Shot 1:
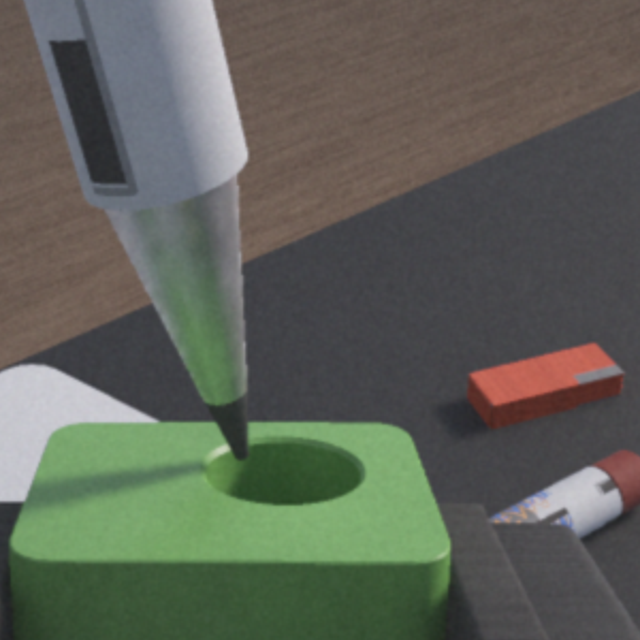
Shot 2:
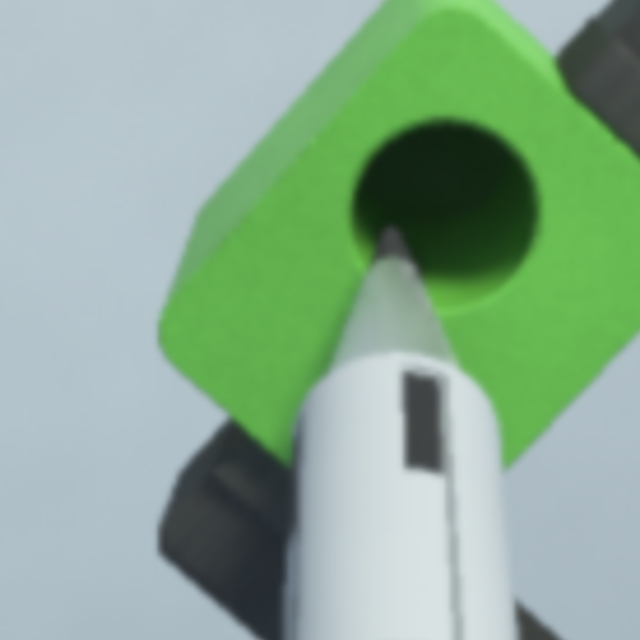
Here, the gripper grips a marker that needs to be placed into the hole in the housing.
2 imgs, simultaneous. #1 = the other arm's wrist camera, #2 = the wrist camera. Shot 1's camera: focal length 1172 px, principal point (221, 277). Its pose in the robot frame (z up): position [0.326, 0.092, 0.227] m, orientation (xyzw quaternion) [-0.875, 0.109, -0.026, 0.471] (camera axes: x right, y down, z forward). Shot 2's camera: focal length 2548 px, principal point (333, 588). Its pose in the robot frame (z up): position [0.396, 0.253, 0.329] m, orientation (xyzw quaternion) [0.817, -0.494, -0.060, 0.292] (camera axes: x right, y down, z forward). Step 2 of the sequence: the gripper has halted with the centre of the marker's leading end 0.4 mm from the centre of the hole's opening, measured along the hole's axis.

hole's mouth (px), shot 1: (282, 468)
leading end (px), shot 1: (241, 455)
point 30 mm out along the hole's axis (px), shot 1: (287, 155)
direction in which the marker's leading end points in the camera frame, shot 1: [0.22, 0.87, 0.45]
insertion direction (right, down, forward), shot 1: [0.00, 0.97, 0.26]
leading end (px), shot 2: (390, 236)
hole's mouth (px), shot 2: (443, 217)
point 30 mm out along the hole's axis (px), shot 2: (456, 293)
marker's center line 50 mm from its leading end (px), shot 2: (399, 611)
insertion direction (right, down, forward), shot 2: [0.01, -0.31, 0.95]
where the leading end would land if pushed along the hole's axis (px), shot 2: (390, 235)
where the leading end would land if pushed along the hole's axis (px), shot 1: (241, 459)
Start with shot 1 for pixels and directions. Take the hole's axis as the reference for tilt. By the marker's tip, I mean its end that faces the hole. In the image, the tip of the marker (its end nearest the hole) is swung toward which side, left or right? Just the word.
right
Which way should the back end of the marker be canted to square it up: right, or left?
It should be canted right.
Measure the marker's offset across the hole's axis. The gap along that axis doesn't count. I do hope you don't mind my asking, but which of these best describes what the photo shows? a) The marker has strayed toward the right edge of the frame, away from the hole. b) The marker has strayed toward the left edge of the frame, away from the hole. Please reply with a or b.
b
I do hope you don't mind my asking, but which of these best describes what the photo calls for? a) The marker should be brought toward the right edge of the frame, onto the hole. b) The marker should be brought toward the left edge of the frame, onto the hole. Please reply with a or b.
a
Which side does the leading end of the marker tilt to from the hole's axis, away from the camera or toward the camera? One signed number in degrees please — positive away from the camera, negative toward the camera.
13
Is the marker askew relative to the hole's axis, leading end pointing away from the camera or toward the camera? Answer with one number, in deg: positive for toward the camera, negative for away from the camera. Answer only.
-13
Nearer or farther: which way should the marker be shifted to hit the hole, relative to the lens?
Nearer
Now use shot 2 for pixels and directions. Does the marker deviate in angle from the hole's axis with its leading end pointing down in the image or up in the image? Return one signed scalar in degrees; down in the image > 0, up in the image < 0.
-18
